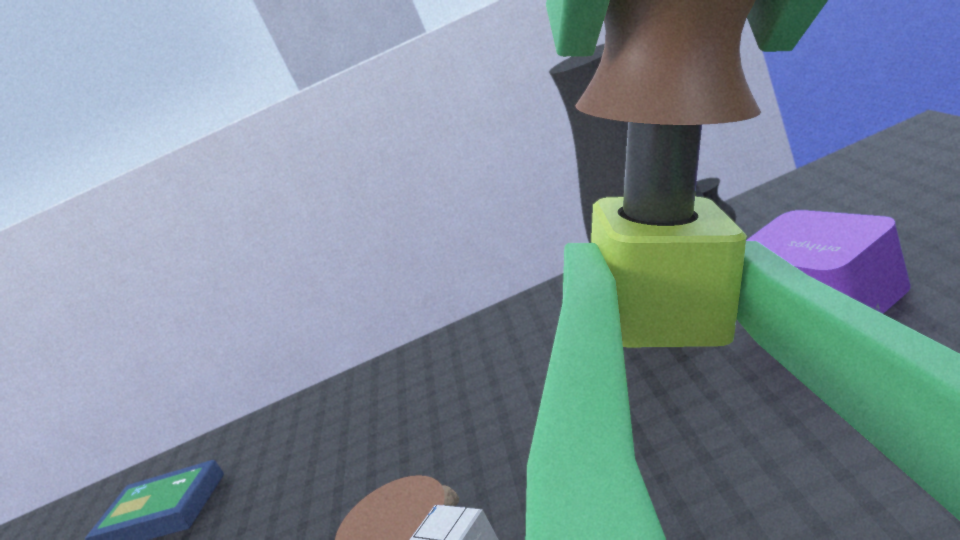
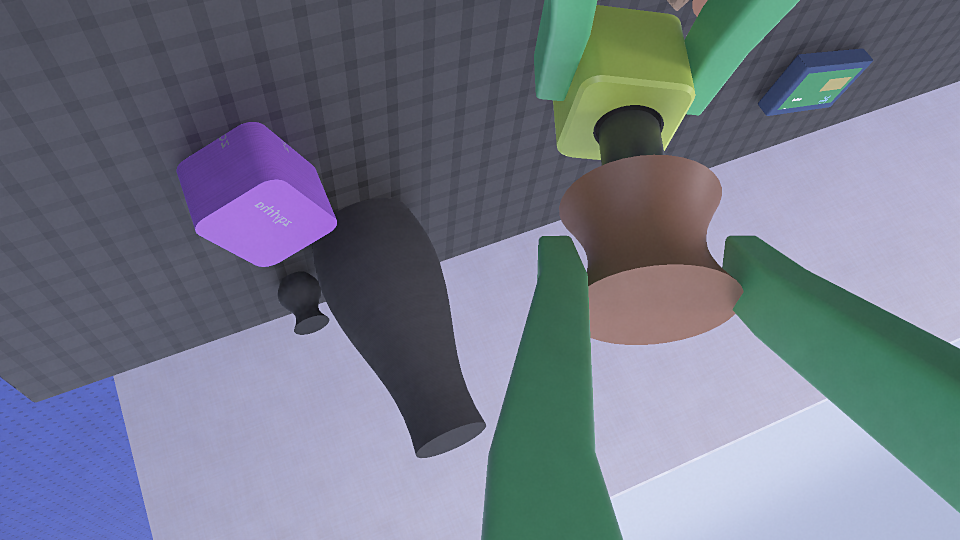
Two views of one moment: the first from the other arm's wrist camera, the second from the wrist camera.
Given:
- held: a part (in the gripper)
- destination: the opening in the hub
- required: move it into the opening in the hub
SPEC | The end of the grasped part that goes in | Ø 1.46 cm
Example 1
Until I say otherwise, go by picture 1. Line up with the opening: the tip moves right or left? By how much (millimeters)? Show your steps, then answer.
Tip at (657, 212), opening at (657, 213)
Gap along the axis ≈ 0.2 mm
Pushed straight in, it lands at (657, 213)
Its miss has a component of 0.0 px left
Scale that way ≈ 4.86 px/mm
Offset = 0.0 / 4.86 = 0.0 mm
Answer: 0.0 mm
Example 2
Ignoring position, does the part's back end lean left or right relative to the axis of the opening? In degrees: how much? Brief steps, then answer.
Tip at (657, 212)
30 mm back along its center line: (669, 66)
If it were straight, that would be at (669, 66)
The difference has a component of 0.0 px right
At about 5.21 px/mm, that's 0.0 / 5.21 = 0.0 mm
Its back end leans asin(0.0 / 30) = 0° that way
Answer: 0°
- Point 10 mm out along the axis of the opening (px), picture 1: (661, 167)
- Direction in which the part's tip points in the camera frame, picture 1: [0.01, 0.93, 0.37]
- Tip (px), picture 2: (628, 129)
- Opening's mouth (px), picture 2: (628, 128)
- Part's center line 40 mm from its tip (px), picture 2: (649, 274)
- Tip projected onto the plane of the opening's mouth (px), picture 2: (628, 128)
